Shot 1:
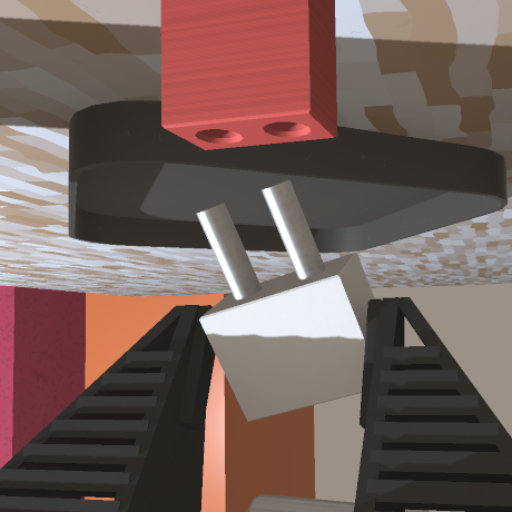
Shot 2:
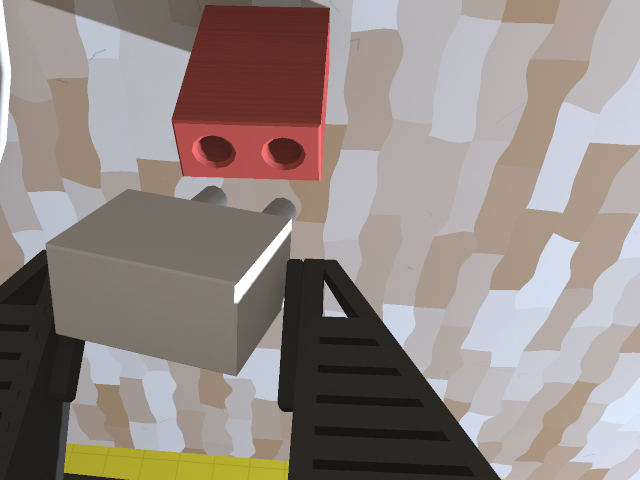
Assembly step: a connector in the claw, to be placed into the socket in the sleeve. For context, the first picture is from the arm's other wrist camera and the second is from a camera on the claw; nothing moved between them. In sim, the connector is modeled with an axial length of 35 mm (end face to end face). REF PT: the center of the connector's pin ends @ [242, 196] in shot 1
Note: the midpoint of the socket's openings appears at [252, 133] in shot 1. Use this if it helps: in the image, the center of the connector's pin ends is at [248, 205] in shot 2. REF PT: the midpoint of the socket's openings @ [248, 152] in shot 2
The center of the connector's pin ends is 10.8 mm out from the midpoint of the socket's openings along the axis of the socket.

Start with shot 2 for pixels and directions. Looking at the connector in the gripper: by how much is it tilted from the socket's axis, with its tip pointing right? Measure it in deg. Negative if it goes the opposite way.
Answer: 18

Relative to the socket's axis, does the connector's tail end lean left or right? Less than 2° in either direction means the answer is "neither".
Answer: left

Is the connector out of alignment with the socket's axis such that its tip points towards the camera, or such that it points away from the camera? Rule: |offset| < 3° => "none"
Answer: away

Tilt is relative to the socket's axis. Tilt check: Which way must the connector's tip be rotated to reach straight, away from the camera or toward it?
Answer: The tip must be rotated 20° toward the camera.

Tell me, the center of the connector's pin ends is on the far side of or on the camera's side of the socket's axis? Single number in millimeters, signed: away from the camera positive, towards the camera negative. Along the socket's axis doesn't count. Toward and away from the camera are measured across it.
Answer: 2

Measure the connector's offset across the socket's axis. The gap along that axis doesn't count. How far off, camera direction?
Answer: 2 mm too far from the camera.

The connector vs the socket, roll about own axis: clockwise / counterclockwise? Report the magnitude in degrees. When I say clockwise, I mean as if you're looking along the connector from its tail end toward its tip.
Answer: 0°
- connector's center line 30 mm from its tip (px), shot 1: [312, 360]
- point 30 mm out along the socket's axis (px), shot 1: [254, 316]
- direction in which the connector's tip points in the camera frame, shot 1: [-0.34, -0.90, -0.27]
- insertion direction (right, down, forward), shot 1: [-0.03, -1.00, 0.06]
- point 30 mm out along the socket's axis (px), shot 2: [224, 291]
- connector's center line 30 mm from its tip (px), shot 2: [161, 290]
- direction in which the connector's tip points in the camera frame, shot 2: [0.28, -0.40, 0.87]
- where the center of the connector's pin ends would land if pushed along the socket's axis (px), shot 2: [255, 160]
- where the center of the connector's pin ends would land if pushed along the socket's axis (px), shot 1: [241, 130]
